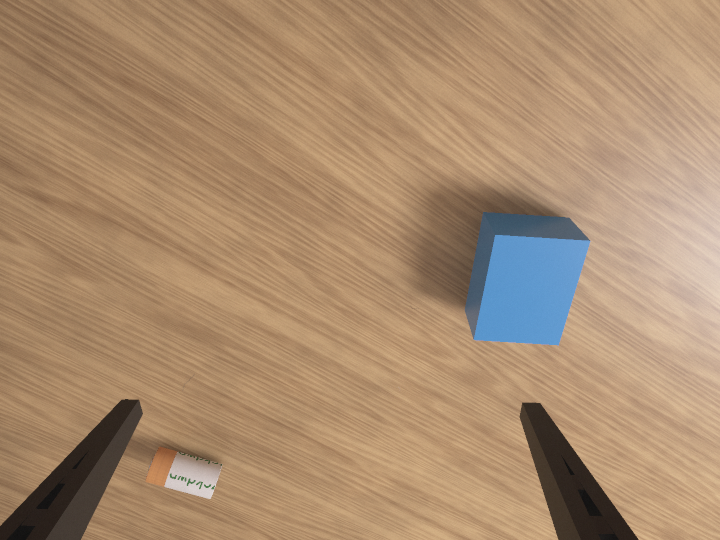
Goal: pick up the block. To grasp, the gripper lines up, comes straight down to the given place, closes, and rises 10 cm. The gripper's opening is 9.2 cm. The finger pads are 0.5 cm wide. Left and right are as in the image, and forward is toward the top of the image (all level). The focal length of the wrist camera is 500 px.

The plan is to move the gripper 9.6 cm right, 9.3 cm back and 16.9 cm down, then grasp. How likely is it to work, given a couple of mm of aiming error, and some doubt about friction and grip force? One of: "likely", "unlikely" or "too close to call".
too close to call

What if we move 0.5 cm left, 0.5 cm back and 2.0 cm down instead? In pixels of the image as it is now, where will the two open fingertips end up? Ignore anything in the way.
(153, 369) and (480, 371)

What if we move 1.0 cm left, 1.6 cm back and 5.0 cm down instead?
(180, 337) and (446, 339)
